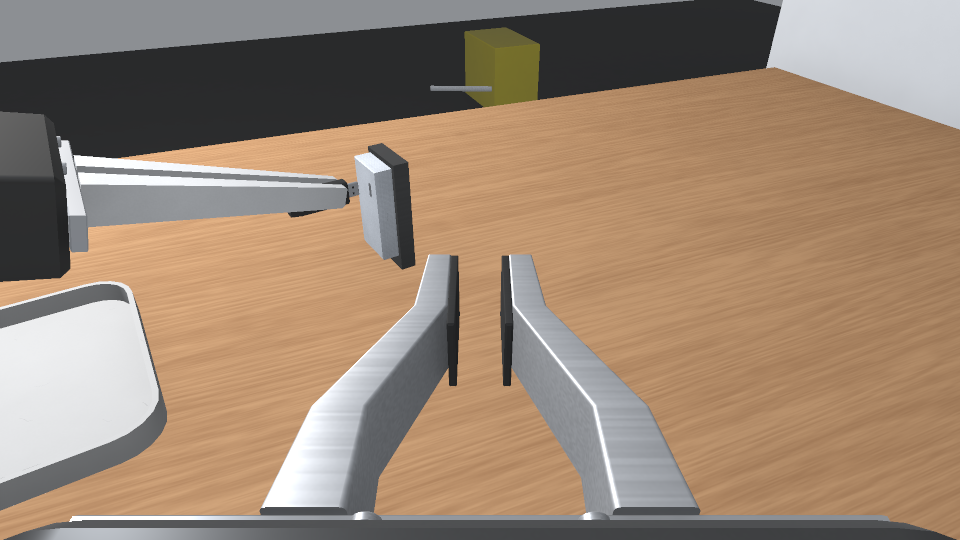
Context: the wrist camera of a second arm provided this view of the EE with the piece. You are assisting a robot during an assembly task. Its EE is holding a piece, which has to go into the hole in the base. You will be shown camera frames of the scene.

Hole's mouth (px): (370, 190)
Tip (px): (357, 188)
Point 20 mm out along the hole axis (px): (335, 199)
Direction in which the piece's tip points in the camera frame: [0.84, -0.30, 0.45]
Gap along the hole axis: 0.21 cm
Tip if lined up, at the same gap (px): (366, 191)
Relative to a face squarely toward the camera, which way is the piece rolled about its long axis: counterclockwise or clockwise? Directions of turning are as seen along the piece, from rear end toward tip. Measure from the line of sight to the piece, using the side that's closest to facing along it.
Clockwise
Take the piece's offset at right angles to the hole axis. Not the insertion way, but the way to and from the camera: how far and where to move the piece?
12.6 mm closer to the camera
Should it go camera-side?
Yes.
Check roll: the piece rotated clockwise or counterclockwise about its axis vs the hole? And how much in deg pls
Unclear from this view: somewhere between 5° clockwise and 26° counterclockwise. I'd look again from closer, or from another side.
